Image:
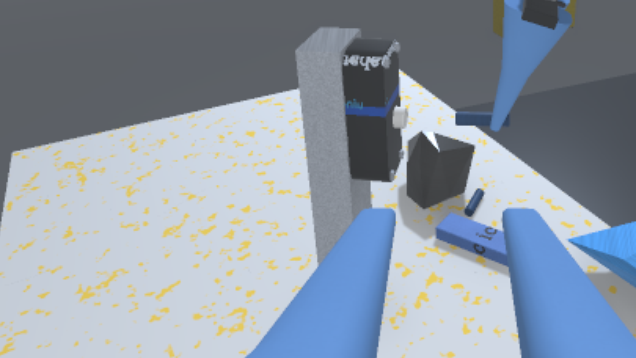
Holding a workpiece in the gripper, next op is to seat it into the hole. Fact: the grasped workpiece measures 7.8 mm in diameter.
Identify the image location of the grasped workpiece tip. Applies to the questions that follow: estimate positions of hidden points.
x=455, y=118
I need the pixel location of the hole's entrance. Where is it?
x=405, y=117
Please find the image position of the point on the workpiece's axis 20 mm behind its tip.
x=491, y=119
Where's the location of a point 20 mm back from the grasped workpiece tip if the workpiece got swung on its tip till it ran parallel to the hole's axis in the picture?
x=491, y=120
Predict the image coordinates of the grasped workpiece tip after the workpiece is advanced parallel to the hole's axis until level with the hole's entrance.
x=407, y=115
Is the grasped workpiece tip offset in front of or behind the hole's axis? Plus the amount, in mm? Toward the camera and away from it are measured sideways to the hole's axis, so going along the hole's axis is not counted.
Unclear from this view: somewhere between 2.0 mm in front and 16.0 mm behind. A closer look or another angle would help.
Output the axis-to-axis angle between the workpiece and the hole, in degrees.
2°
